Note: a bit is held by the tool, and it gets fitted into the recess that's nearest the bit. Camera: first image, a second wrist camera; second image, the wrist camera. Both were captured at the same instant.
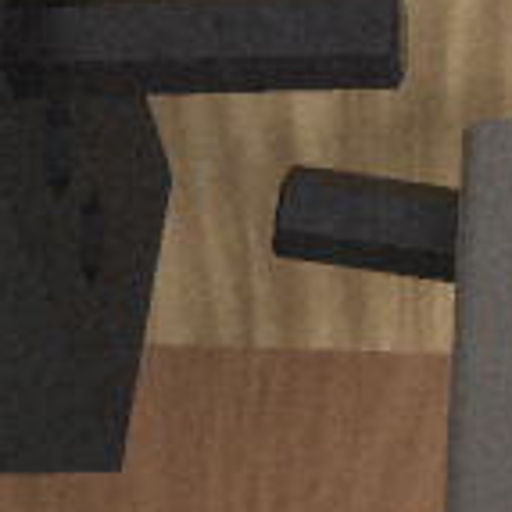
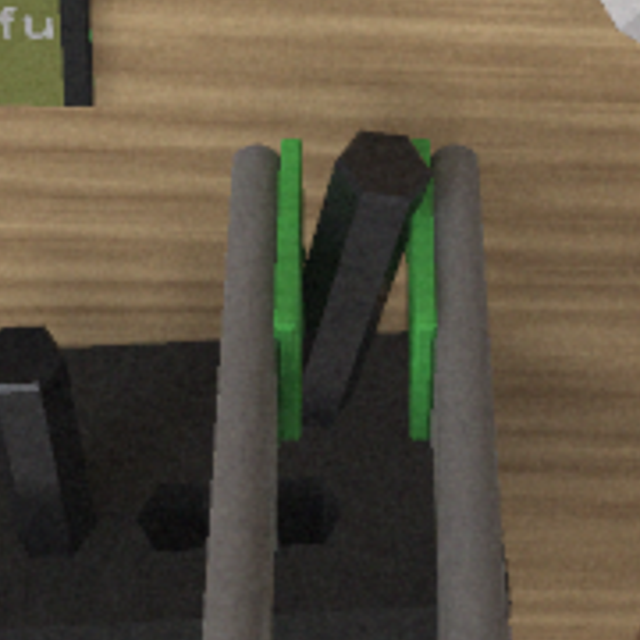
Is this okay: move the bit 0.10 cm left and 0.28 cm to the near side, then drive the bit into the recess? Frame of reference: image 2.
Not yet. Swing the bit's back end 10° left and 5° to the far side, pivoting on its tip. Roll it 3° counterclockwise, as seen from its back end. Then make that move, and guide it straight in.
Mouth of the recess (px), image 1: (92, 237)
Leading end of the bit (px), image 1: (279, 209)
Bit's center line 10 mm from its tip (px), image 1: (416, 229)
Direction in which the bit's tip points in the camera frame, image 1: [-0.99, -0.15, -0.03]
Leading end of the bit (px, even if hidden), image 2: (309, 395)
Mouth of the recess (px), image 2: (302, 510)
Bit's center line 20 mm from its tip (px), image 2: (353, 262)
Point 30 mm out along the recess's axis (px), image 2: (294, 297)
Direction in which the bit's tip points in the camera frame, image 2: [-0.18, 0.66, 0.73]
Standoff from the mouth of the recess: 1.29 cm
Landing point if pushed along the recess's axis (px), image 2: (312, 480)
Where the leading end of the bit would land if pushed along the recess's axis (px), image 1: (101, 213)
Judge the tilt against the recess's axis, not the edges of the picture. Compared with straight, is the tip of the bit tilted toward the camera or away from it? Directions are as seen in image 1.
The tip is tilted 5° toward the camera.
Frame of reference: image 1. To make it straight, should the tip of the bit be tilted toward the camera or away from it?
The tip should be tilted 5° away from the camera.
